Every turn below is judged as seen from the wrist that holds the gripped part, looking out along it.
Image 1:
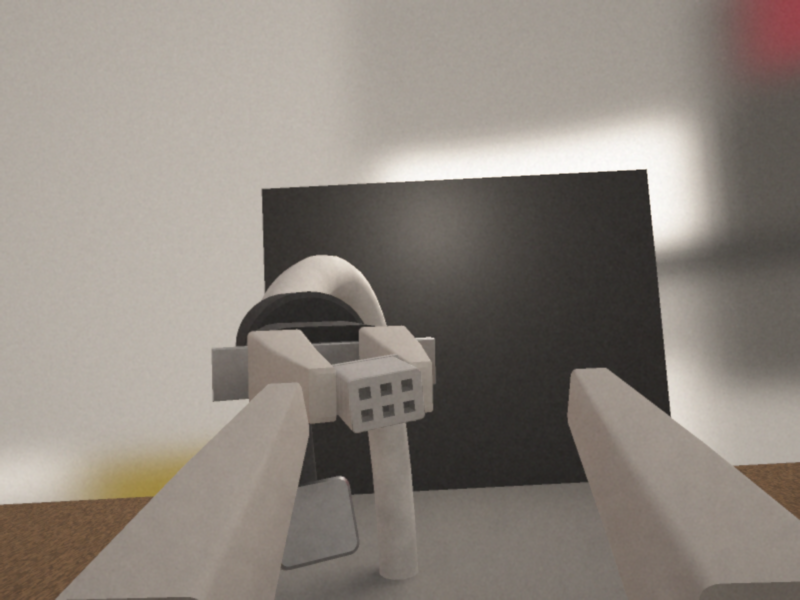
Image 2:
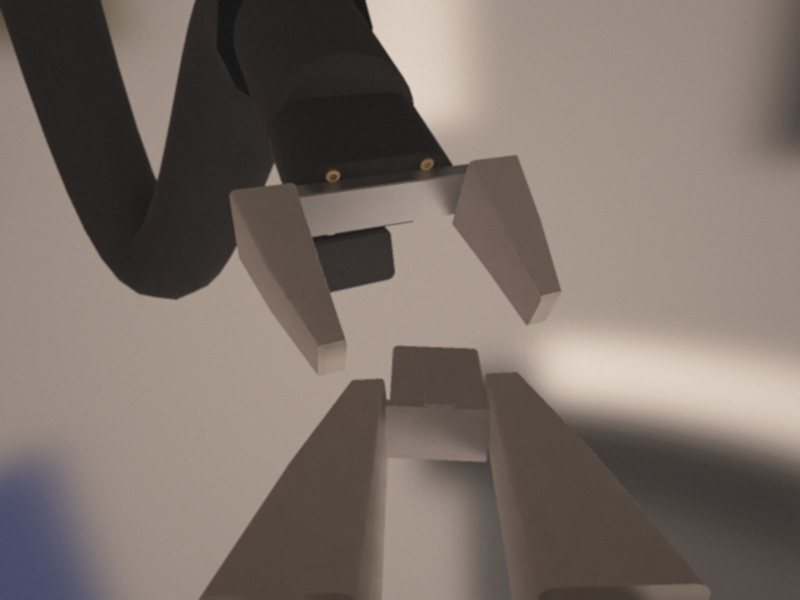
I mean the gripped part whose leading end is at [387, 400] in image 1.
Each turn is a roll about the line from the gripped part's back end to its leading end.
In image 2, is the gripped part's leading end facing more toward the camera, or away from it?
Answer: Away
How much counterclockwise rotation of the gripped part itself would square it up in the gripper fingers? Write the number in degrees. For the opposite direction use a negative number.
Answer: +6
